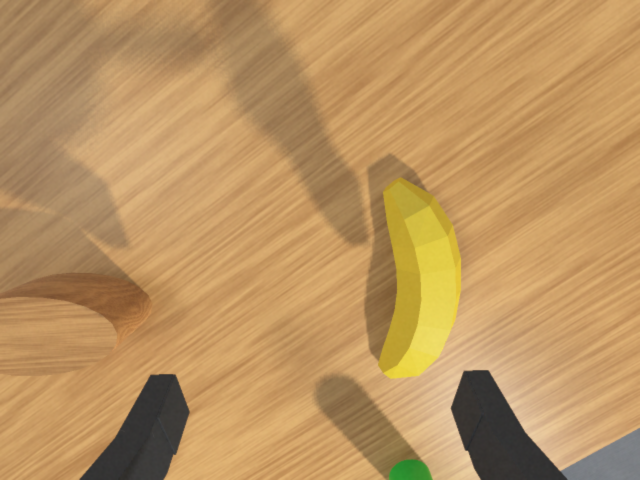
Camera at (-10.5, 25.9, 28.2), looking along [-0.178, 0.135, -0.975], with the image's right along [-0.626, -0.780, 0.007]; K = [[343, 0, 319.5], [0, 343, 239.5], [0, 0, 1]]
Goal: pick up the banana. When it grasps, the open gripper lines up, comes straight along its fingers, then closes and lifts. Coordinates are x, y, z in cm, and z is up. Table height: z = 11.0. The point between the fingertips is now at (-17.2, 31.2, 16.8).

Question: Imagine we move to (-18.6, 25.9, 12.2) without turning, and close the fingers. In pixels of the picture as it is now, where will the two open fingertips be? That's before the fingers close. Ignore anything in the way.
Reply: (315, 292) and (524, 290)

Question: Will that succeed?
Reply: Yes
